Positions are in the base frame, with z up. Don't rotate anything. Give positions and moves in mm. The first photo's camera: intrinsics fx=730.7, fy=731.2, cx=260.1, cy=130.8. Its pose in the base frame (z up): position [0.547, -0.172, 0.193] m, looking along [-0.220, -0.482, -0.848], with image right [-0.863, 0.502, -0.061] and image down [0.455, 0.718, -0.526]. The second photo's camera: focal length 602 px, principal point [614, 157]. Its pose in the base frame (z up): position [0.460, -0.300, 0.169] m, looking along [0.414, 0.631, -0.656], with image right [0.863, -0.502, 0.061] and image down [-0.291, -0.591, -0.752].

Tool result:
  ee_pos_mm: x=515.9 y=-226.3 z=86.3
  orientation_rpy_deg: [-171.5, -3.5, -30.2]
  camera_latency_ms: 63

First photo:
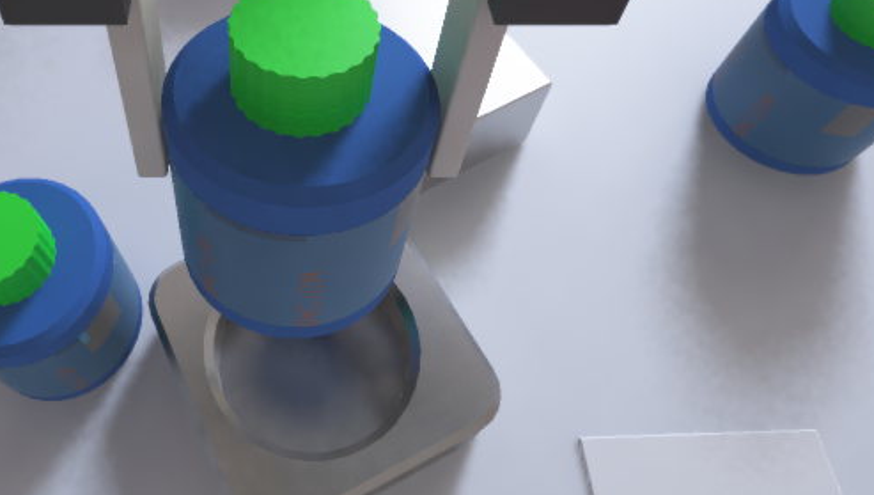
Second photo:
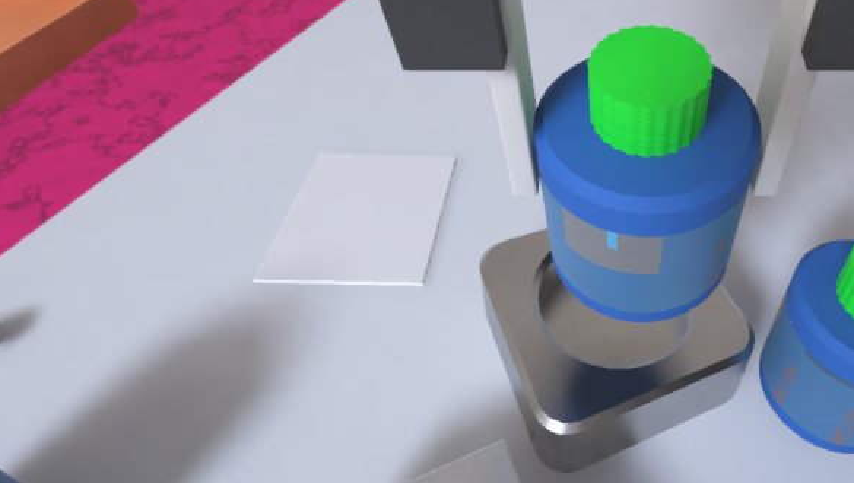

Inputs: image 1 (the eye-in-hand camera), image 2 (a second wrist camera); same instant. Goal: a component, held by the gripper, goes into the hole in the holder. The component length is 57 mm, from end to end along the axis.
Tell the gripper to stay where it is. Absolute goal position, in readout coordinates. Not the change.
x=515.9 y=-226.3 z=86.3
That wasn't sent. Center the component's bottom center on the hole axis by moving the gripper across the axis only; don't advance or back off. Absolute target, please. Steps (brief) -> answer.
Now at x=515.9 y=-226.3 z=86.3
Move by x=2.5 y=11.1 z=0.0
x: 515.9 + 2.5 = 518.4
y: -226.3 + 11.1 = -215.2
z: 86.3 + 0.0 = 86.3
=> x=518.4 y=-215.2 z=86.3
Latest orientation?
[-171.5, -3.5, -30.2]
